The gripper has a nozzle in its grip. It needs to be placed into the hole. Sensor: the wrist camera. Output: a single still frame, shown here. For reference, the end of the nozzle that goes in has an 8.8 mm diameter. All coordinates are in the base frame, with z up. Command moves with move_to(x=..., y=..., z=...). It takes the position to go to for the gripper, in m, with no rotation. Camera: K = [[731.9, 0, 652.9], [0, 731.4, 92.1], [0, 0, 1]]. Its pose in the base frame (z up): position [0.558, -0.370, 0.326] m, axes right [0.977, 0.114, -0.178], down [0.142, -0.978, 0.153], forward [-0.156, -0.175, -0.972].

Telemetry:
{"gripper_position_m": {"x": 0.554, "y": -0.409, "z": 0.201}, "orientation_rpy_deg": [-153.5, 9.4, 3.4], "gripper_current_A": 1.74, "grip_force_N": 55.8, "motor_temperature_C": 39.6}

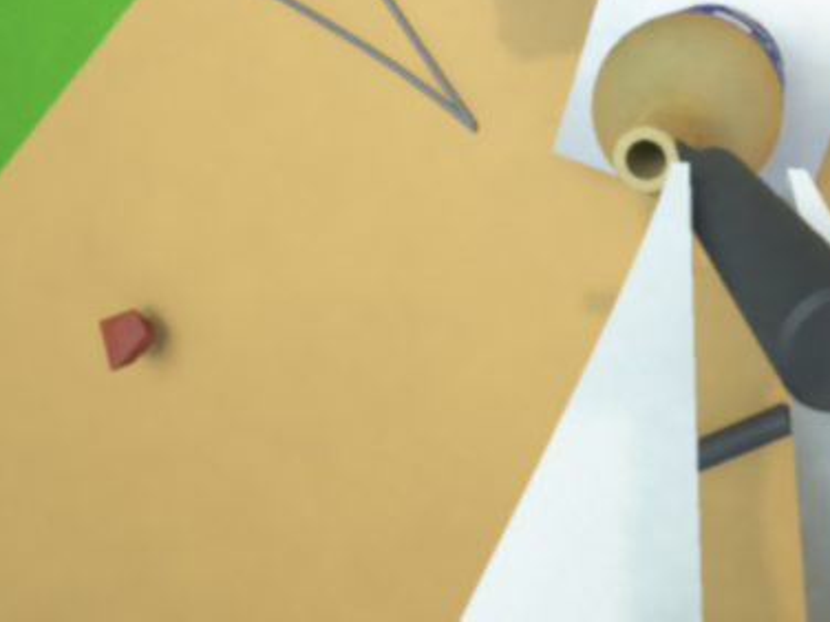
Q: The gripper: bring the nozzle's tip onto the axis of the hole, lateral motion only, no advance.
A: move_to(x=0.547, y=-0.415, z=0.201)
